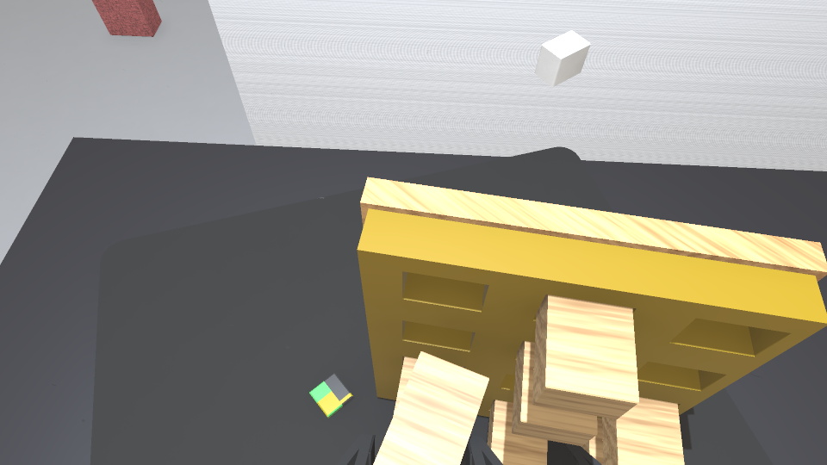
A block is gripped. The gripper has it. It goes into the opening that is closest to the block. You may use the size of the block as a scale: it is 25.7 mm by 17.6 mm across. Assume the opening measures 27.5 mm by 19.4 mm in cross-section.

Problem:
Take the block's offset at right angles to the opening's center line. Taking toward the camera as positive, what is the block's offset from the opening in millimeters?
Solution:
3.4 mm
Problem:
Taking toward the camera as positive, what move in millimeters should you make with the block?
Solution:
-3.4 mm
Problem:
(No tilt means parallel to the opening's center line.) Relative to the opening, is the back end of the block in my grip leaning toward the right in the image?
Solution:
No
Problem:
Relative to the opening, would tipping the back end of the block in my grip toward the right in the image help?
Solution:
Yes
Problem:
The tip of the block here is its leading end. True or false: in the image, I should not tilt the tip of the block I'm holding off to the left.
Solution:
False
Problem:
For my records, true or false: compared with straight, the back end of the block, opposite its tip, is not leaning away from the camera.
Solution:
False
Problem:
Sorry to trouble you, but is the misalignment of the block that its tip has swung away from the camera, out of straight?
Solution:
No
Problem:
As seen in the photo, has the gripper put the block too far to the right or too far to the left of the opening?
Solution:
It has put it too far to the right.
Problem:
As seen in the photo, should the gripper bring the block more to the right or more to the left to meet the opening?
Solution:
It should bring it more to the left.
